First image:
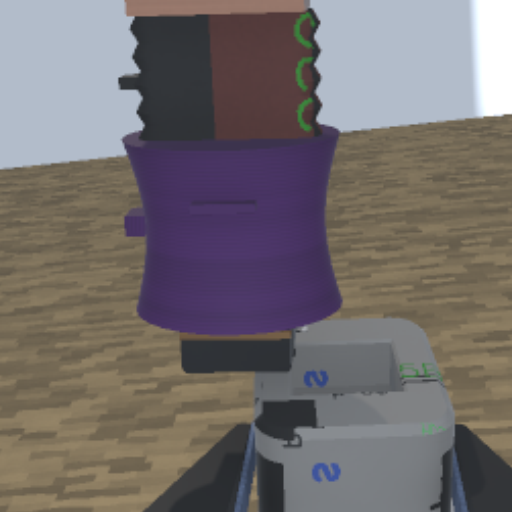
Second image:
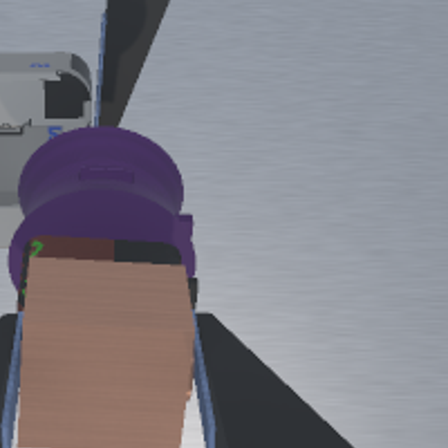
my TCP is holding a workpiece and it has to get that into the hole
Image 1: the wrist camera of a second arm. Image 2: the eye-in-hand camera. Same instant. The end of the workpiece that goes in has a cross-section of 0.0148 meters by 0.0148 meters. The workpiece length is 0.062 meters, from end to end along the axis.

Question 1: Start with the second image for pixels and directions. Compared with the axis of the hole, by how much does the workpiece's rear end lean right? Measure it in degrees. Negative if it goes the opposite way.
1
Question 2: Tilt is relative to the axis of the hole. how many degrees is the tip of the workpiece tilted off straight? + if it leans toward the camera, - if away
+5°
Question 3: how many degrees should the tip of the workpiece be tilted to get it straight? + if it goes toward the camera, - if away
-5°
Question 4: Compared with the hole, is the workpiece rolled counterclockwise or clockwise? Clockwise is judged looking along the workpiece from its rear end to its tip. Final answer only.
clockwise
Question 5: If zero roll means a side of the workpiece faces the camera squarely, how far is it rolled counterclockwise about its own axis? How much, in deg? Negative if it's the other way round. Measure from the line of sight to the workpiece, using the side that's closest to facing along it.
-5
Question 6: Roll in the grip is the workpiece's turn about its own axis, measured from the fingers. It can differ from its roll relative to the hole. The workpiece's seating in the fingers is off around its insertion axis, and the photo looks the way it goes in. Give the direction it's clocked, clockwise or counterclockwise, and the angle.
clockwise, 5°
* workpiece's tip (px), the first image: (242, 353)
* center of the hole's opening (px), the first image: (344, 365)
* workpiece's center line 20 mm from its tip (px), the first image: (235, 216)
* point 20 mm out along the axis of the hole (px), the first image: (343, 233)
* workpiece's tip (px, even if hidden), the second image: (100, 174)
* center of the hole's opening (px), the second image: (20, 167)
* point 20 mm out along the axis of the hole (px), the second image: (12, 210)
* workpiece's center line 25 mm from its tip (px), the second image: (101, 244)
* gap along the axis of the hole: 2 mm
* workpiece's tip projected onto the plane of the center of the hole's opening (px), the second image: (100, 170)
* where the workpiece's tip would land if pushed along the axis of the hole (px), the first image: (243, 366)
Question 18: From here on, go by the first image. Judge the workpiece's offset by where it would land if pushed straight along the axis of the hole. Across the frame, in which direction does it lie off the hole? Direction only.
left
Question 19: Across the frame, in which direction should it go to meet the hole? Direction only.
right
